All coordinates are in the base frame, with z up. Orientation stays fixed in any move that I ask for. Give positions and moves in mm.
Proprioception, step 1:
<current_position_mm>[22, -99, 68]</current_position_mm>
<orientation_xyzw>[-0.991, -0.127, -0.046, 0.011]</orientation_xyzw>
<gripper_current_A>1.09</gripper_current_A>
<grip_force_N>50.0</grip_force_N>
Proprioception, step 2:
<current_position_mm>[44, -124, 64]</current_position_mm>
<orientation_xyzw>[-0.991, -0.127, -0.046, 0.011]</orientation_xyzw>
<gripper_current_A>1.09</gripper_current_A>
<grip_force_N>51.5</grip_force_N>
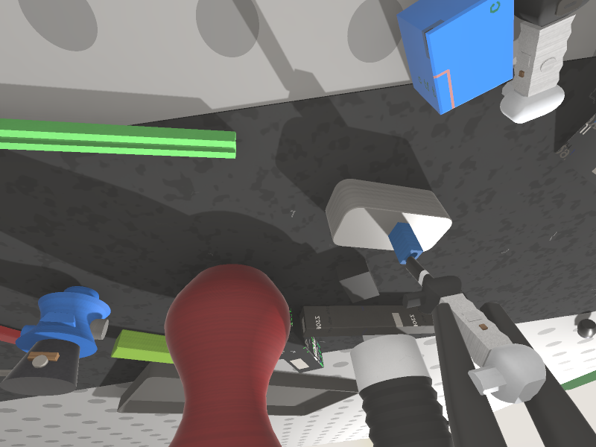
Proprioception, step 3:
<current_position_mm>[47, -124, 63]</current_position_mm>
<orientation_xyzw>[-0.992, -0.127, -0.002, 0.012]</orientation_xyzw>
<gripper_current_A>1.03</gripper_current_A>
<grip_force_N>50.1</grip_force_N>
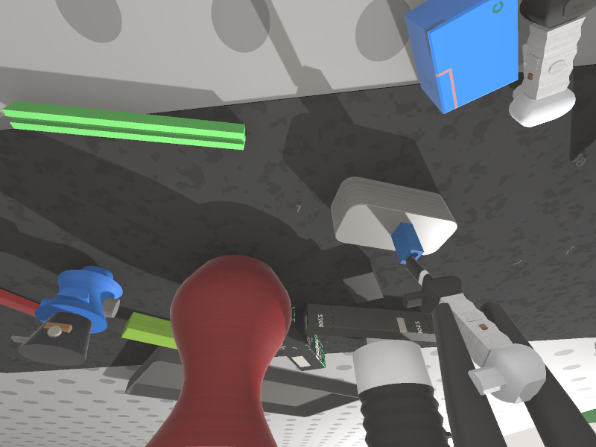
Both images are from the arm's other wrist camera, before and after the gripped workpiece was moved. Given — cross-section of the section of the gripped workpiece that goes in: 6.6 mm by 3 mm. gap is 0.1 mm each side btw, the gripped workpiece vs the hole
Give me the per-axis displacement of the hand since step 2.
[3, 0, -1]

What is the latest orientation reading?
[-0.992, -0.127, -0.002, 0.012]

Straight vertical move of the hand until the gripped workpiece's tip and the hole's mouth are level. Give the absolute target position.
[47, -124, 62]
